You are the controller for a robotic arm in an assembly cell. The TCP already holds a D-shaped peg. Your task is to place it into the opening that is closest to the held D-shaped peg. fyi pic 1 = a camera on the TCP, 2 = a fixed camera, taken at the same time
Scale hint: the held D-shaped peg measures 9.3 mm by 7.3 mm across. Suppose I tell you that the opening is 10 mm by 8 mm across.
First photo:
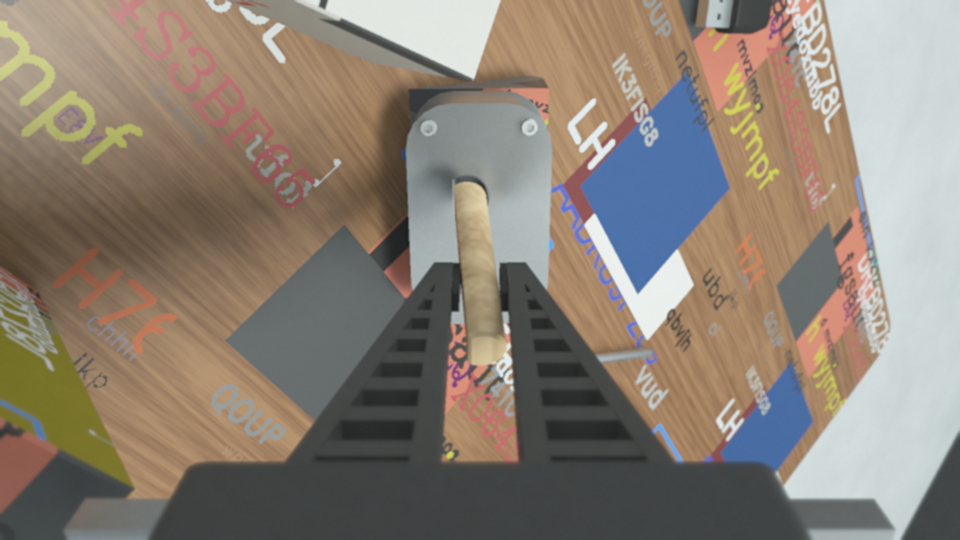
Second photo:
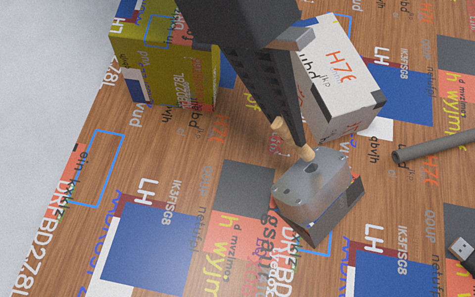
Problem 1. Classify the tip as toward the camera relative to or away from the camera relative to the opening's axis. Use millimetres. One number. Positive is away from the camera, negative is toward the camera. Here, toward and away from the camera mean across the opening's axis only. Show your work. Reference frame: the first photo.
The first photo: tip at (465, 196), opening at (467, 196)
The second photo: tip at (309, 156), opening at (310, 167)
Let g be the gap along the axis, d the offset away from the first photo's camera, and s the offset to the right in the first photo
s ≈ -0.3 mm
In the first photo it looks 0.1 mm out along the axis: 0.28 g + 0.96 d = 0.1
In the second photo it looks 7.7 mm out along the axis: 0.76 g - 0.33 d - 0.56 s = 7.7
Solving: g = 8.8 mm, d = -2.5 mm
So: -2.5

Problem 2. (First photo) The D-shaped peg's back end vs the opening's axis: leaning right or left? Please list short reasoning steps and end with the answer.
Tip at (465, 196)
30 mm back along its center line: (475, 285)
If it were straight, that would be at (462, 240)
The difference has a component of 15.2 px right
At about 5.05 px/mm, that's 15.2 / 5.05 = 3.0 mm
Its back end leans asin(3.0 / 30) = 6° that way, so its tip points left
So: right

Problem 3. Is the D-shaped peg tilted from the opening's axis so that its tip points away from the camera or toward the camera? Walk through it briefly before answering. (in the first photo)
Tip at (465, 196)
30 mm back along its center line: (475, 285)
If it were straight, that would be at (462, 240)
The difference has a component of 47.8 px away from the camera
At about 4.71 px/mm, that's 47.8 / 4.71 = 10.1 mm
Its back end leans asin(10.1 / 30) = 20° that way, so its tip points toward the camera
So: toward
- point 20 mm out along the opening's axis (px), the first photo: (465, 222)
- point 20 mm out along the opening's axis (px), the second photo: (302, 146)
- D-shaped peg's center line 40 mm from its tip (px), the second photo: (282, 128)
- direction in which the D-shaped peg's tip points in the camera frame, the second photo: [0.56, 0.45, 0.69]
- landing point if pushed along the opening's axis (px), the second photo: (312, 165)
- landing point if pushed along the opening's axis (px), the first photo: (466, 186)

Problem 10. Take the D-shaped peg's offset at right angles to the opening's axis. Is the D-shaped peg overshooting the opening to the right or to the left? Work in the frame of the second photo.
right

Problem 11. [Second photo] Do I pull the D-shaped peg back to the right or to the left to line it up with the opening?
left

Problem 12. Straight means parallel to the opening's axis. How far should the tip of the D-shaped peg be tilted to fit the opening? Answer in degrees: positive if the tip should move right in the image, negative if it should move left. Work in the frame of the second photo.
-14°
